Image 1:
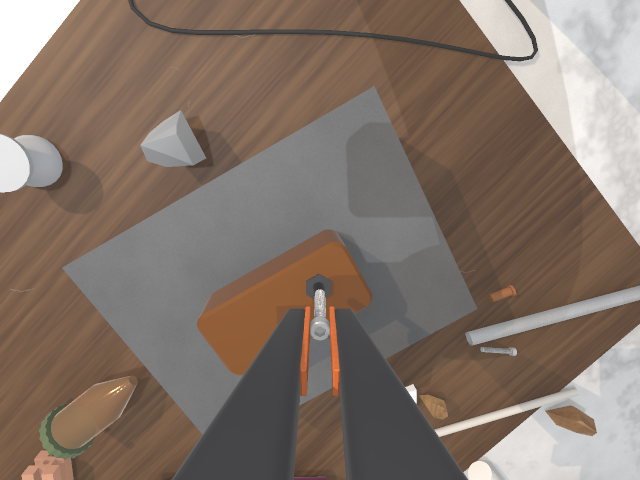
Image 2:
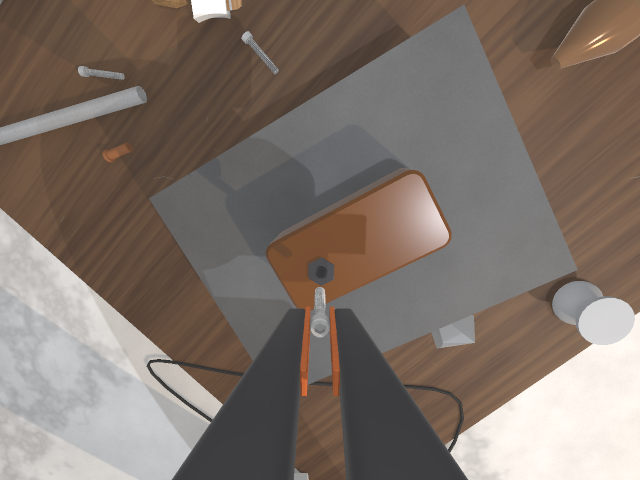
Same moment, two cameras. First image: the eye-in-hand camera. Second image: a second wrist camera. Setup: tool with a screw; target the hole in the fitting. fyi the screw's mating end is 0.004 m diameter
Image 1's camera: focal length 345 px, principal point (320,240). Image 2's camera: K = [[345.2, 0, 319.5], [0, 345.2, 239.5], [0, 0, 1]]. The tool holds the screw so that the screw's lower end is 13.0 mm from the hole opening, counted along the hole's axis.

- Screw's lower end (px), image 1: (319,293)
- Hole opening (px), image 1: (318,288)
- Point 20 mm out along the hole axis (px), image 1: (324,309)
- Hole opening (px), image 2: (321,272)
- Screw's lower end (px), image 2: (320,291)
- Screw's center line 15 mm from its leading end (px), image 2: (320,309)
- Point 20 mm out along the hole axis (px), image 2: (315,290)
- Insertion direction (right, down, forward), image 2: [0.10, -0.24, 0.97]
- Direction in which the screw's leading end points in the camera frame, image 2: [0.00, -0.25, 0.97]
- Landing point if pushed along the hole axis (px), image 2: (323,279)
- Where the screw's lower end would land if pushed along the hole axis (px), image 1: (316,281)
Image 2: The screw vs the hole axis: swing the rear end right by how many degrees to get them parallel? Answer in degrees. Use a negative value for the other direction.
-6
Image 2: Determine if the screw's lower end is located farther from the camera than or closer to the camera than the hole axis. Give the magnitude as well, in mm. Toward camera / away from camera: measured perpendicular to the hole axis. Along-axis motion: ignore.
2.8 mm farther
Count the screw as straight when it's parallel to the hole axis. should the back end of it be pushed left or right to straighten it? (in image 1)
right
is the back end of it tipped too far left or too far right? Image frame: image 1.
left
